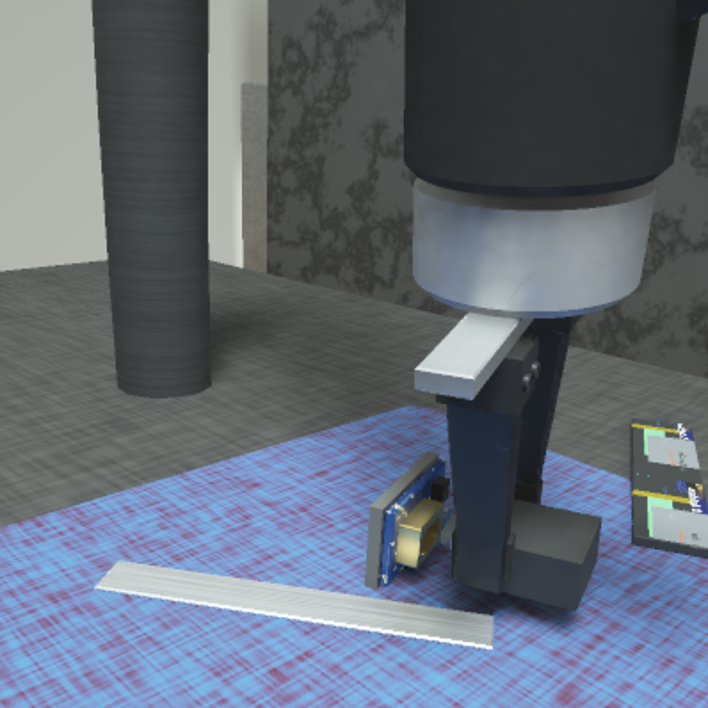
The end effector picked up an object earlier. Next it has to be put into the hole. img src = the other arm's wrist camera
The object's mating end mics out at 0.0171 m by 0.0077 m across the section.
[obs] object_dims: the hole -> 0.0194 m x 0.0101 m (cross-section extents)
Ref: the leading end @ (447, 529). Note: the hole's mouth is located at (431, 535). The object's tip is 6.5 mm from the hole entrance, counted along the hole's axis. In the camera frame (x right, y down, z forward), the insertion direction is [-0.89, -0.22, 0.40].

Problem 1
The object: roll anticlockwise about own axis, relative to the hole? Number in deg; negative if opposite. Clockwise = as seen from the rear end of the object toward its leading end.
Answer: 9

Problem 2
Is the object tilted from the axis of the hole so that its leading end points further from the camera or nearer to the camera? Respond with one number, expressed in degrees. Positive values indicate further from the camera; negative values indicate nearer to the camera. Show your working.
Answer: If it were straight, the object would be seen about 76° from end-on
It's seen about 73° from end-on
Its rear end leans 76 - 73 = 3° nearer to the camera, so its leading end points further from the camera
Answer: 3
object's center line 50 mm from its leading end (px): (586, 562)
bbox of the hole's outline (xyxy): [421, 517, 440, 553]
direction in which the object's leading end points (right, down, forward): [-0.88, -0.20, 0.44]
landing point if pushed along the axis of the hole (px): (430, 525)
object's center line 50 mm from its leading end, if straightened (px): (586, 566)
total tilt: 3°
